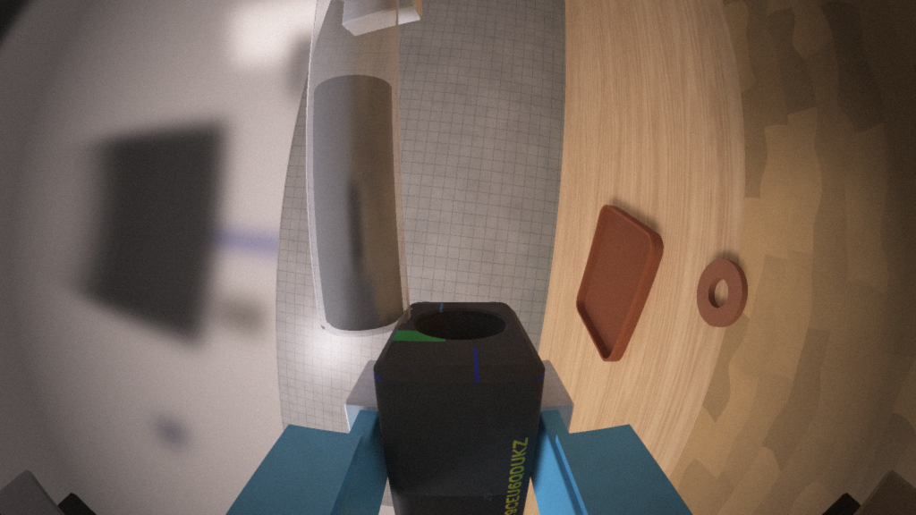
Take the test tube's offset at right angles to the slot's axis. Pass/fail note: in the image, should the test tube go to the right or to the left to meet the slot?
To the right

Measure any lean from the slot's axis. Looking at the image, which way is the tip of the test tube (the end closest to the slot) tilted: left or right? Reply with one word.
right

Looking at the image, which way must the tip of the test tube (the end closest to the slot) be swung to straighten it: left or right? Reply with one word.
left

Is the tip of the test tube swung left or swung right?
It's swung right.

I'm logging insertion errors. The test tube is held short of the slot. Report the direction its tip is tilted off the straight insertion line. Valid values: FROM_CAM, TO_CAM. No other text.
TO_CAM

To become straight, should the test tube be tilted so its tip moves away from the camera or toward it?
It should be tilted so its tip moves away from the camera.

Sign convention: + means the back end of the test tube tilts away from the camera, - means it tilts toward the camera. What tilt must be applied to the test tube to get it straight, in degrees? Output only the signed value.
-1.5

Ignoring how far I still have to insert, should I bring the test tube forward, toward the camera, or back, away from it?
I should bring it back.
